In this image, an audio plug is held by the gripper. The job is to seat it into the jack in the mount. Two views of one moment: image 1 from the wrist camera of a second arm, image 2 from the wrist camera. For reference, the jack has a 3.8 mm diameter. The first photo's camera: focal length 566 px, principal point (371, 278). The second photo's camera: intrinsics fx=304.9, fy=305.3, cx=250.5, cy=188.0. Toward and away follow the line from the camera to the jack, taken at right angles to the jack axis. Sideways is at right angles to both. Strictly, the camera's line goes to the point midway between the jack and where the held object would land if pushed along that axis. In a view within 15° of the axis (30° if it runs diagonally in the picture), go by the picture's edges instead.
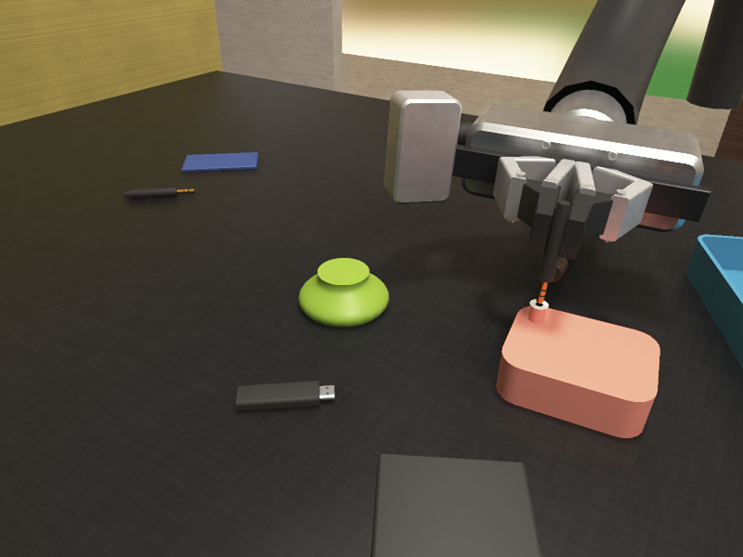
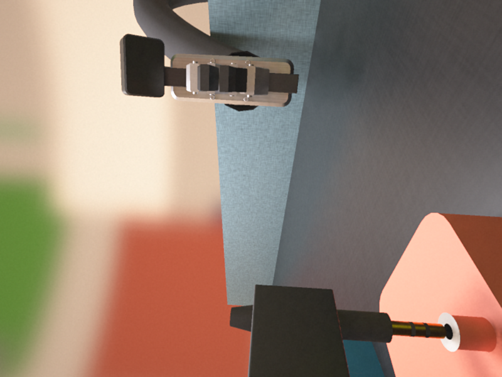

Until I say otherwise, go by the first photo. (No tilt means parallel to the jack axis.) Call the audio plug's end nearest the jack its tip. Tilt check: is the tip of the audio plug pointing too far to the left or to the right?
left
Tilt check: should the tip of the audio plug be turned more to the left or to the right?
right
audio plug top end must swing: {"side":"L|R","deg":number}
{"side":"L","deg":1.8}
